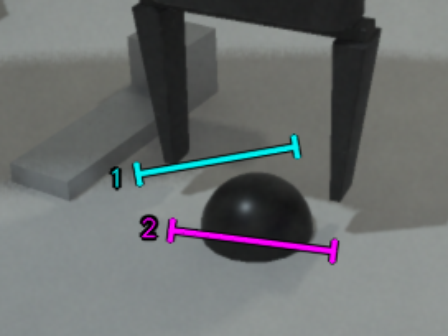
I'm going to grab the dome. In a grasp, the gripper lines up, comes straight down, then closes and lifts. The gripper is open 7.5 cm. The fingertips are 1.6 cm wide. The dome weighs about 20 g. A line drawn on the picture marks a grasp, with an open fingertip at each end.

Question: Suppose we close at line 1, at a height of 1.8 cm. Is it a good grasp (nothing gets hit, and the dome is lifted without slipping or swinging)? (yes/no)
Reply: no
